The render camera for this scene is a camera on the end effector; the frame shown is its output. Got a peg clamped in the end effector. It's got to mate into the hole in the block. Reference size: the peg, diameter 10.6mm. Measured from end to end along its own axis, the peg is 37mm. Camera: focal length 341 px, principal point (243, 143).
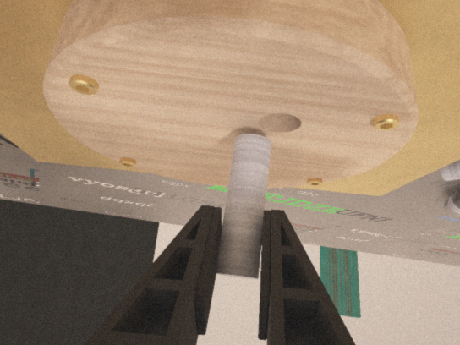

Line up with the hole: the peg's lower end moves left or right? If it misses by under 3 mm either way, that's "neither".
Right
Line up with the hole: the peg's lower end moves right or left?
Right
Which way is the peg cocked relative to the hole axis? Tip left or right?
Right
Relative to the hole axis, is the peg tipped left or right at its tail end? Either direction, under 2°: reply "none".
Left
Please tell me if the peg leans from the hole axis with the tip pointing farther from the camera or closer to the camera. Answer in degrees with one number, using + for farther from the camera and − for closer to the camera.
1.4
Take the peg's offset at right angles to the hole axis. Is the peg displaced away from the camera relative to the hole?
Yes
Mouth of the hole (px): (279, 123)
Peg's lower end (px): (252, 142)
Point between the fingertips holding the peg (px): (242, 225)
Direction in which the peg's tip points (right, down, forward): [0.12, -0.91, 0.40]
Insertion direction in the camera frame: [0.07, -0.92, 0.38]
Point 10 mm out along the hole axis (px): (278, 157)
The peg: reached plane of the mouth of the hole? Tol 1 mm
No
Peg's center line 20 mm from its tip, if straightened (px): (248, 210)
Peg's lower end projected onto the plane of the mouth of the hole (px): (253, 130)
